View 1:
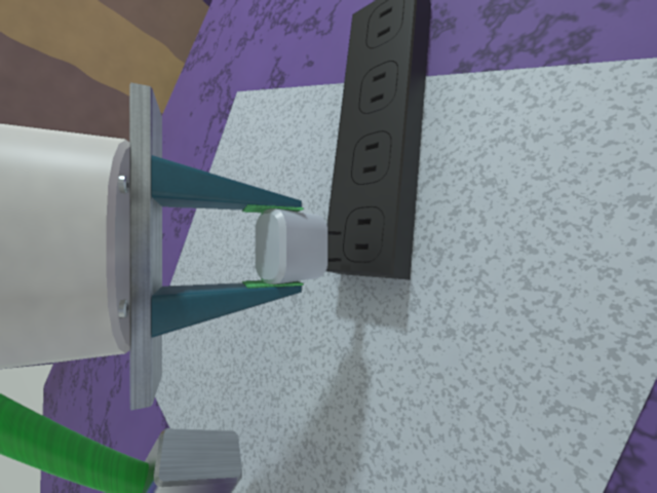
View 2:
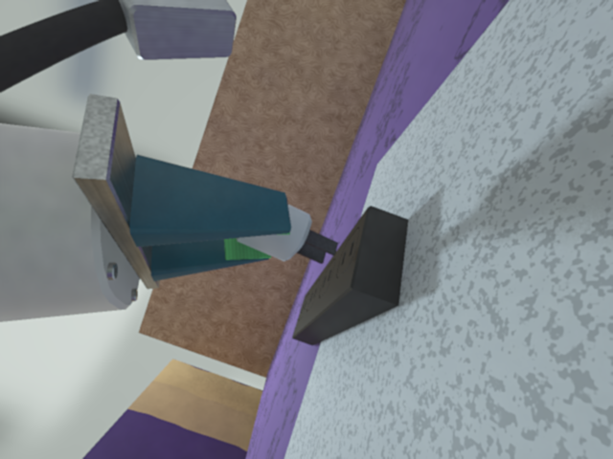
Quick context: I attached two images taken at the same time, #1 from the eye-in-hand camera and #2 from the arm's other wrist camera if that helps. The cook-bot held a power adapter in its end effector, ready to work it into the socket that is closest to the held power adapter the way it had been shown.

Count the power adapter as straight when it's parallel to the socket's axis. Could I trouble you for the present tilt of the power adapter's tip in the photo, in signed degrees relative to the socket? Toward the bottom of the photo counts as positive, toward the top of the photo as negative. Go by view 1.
-11°
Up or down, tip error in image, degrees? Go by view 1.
Up 11°
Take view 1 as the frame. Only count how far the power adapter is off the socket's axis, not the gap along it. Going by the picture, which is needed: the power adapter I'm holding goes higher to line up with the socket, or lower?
higher
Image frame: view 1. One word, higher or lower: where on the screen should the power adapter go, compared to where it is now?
higher
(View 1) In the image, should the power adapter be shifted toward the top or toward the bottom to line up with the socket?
Toward the top
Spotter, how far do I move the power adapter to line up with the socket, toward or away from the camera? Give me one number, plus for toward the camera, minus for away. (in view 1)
+5.3 mm
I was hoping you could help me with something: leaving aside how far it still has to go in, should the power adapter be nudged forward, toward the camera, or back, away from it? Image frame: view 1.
forward
